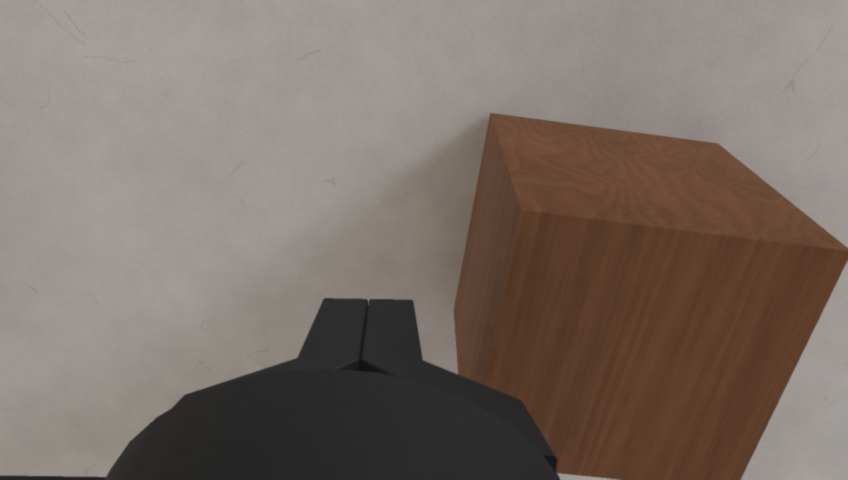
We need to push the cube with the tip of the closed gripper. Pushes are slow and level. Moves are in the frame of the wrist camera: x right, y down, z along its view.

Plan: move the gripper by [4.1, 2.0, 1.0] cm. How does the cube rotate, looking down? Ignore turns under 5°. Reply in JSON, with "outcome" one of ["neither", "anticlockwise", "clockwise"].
{"outcome": "anticlockwise"}

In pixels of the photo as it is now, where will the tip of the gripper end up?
[554, 416]

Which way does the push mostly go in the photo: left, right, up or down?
right

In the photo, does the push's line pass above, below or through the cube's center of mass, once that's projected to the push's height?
Below it
